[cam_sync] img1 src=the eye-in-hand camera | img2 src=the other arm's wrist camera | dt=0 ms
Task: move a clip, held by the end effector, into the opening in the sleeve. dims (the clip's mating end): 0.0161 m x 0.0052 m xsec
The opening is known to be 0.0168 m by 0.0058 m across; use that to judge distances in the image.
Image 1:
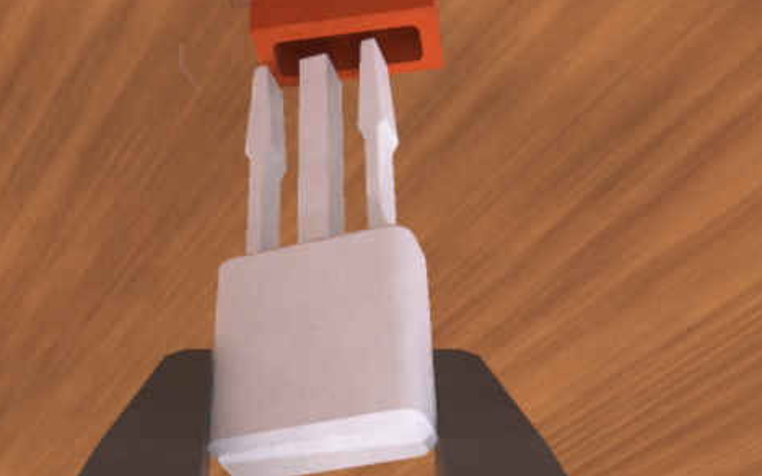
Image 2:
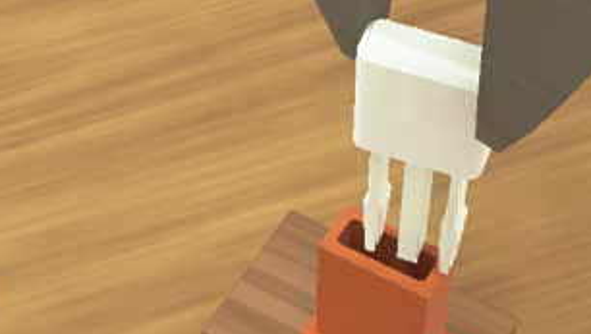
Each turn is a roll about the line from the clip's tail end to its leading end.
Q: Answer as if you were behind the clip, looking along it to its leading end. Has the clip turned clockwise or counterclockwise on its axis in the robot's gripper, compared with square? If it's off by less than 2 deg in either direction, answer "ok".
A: counterclockwise
